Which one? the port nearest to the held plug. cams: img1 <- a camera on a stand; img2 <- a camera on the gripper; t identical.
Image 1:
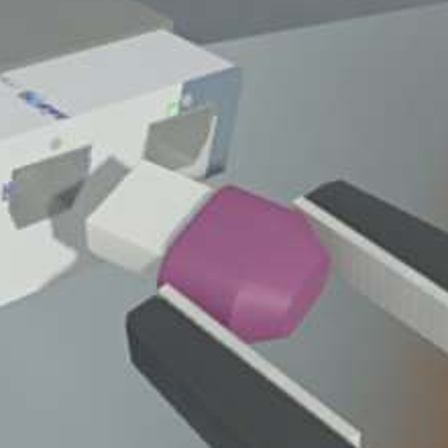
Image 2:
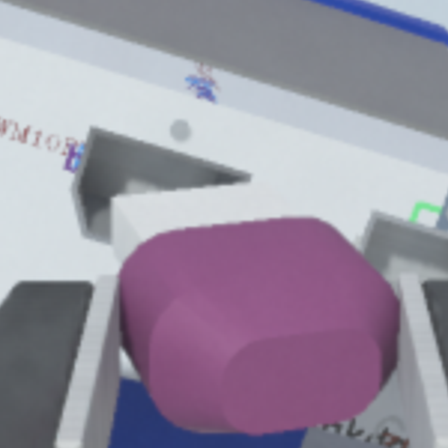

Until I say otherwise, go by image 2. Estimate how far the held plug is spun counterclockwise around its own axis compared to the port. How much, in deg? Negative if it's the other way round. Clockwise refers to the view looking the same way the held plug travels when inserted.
19

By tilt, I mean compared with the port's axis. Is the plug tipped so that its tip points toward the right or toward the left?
Its tip points toward the left.

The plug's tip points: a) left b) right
a

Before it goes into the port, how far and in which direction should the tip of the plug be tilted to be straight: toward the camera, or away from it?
6° away from the camera

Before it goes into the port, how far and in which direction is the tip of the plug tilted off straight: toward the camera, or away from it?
6° toward the camera
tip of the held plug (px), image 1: (114, 211)
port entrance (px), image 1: (48, 188)
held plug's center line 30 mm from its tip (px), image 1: (296, 292)
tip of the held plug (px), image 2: (190, 234)
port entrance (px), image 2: (155, 201)
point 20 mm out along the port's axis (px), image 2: (172, 270)
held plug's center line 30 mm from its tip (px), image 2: (295, 372)
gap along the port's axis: 11.5 mm
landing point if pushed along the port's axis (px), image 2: (179, 197)
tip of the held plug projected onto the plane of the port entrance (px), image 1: (59, 178)

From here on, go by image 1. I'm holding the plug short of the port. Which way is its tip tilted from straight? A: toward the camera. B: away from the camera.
A

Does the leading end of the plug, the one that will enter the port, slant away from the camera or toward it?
toward
